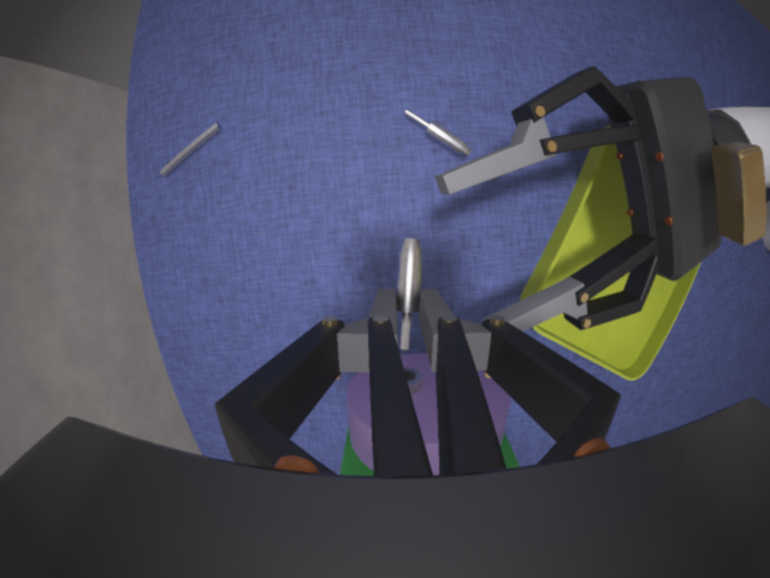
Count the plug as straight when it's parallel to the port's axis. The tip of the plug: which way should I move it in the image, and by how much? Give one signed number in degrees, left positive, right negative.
-2.8°

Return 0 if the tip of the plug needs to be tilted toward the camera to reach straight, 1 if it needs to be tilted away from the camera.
1

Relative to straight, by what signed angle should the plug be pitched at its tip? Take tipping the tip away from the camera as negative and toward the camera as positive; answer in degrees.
-5.9°

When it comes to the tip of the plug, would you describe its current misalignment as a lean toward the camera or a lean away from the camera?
Toward
